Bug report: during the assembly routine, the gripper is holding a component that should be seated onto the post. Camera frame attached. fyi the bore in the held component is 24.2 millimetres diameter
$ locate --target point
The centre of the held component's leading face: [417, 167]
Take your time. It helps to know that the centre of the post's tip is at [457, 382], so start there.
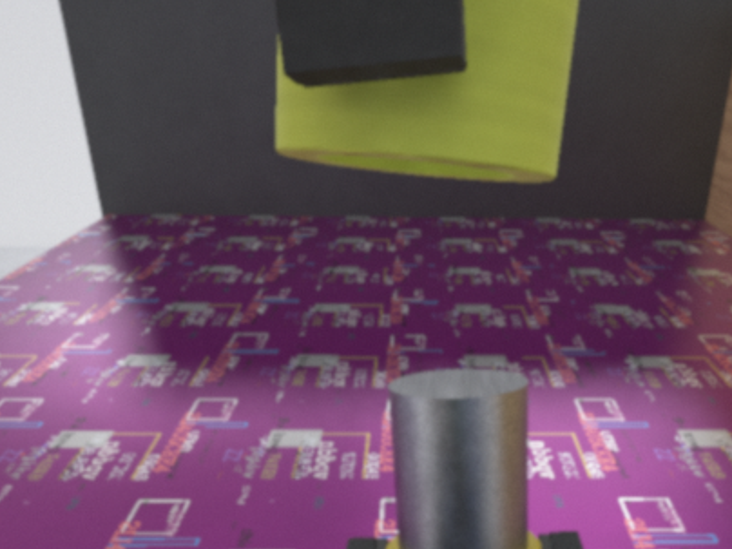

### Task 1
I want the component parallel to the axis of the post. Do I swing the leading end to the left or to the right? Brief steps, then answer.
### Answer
Leading end at [417, 167]
10 mm back along its center line: [423, 76]
If it were straight, that would be at [412, 76]
The difference has a component of 10.9 px to the right
At about 8.45 px/mm, that's 10.9 / 8.45 = 1.3 mm
Its rear end leans asin(1.3 / 10) = 7° that way, so its leading end points to the left
Answer: Right

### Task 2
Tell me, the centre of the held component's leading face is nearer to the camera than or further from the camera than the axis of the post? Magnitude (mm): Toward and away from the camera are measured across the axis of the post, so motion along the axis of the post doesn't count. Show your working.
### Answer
Leading end at [417, 167], post at [457, 382]
Gap along the axis ≈ 28.9 mm
Pushed straight on, it lands at [427, 398]
Its miss has a component of 14.3 px nearer to the camera
Scale that way ≈ 1.53 px/mm
Offset = 14.3 / 1.53 = 9.3 mm
Answer: Nearer, 9.3 mm

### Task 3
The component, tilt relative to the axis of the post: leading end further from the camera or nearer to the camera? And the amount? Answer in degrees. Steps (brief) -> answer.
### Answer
If it were straight, the component would be seen about 93° from end-on
It's seen about 93° from end-on
Its rear end leans 93 - 93 = 0°
Answer: 0 degrees
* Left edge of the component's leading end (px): [278, 154]
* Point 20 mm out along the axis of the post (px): [453, 239]
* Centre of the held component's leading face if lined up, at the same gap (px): [450, 170]
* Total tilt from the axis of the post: 7 degrees
